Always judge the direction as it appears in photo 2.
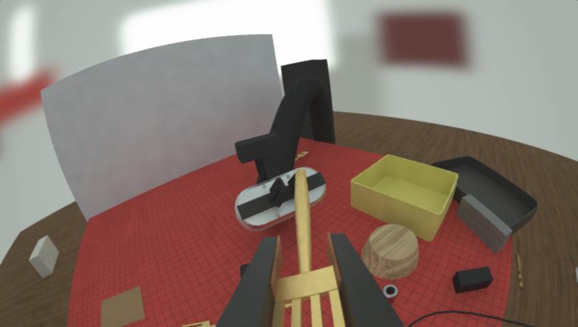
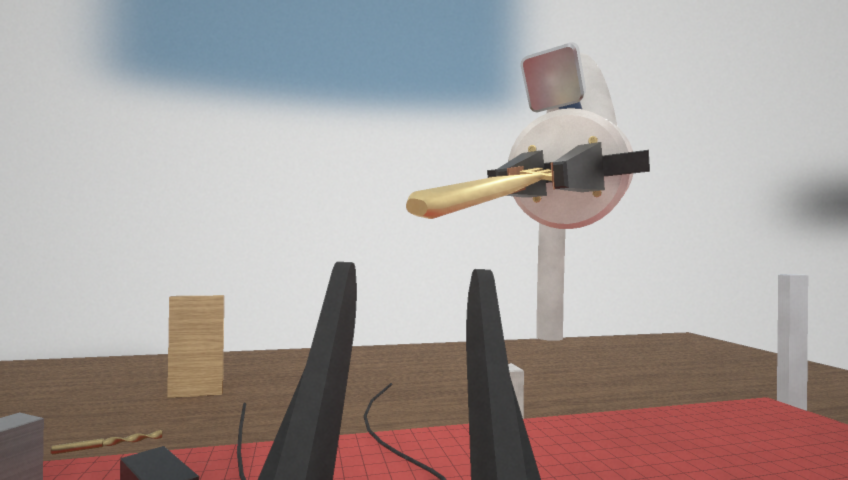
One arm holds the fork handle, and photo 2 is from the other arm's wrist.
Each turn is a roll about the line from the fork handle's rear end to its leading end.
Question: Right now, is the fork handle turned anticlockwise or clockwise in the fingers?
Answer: Clockwise
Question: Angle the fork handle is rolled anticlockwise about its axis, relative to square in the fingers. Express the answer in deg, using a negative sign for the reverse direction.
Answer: -16
